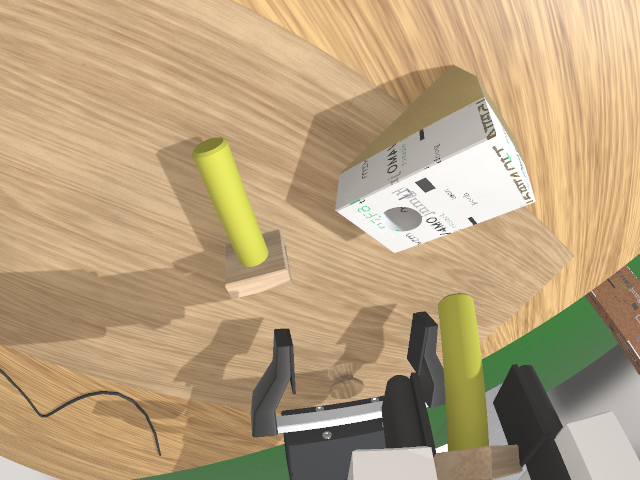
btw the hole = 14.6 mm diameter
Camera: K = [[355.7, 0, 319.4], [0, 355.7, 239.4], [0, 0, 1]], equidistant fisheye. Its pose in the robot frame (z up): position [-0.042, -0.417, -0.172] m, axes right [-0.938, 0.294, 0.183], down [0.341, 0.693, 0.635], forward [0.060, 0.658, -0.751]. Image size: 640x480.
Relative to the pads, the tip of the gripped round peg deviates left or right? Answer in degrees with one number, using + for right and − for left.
2
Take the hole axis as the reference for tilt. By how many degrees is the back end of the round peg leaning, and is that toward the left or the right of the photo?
5°, toward the right.
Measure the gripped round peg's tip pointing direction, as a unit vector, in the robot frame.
[-0.30, -0.14, -0.94]
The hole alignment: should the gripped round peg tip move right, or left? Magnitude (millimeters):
Left, 17.4 mm
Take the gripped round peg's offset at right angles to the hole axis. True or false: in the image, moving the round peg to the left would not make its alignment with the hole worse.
True
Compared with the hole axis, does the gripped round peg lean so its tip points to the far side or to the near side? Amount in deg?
Far side, 4 degrees
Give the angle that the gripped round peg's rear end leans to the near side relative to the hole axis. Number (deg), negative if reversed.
4
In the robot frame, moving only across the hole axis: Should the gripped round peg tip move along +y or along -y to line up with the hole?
-y
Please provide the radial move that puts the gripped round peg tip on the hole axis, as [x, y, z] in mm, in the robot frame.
[16.3, -8.5, -4.8]
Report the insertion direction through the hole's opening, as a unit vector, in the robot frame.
[-0.37, -0.21, -0.90]
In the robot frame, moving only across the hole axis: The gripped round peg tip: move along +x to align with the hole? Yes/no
Yes
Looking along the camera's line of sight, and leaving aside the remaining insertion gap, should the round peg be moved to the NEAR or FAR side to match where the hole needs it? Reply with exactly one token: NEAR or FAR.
NEAR
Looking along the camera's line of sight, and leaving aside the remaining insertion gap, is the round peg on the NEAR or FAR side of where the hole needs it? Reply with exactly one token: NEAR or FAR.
FAR
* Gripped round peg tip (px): [455, 300]
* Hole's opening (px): [401, 219]
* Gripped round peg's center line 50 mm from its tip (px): [468, 459]
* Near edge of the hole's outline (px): [399, 206]
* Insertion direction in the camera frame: [0.12, -0.84, 0.52]
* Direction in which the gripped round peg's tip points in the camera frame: [0.07, -0.80, 0.60]
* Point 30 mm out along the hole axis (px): [400, 300]
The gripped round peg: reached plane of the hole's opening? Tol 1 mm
No
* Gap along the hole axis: 27.2 mm
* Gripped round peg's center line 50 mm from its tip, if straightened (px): [452, 460]
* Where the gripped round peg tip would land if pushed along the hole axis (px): [450, 229]
